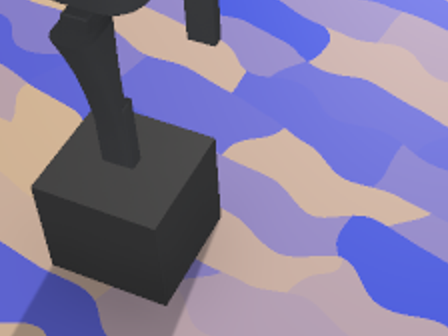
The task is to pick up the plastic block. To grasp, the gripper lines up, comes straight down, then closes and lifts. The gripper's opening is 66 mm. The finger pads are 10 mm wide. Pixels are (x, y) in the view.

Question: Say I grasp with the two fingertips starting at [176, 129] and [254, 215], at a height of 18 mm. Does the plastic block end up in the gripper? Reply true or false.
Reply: false
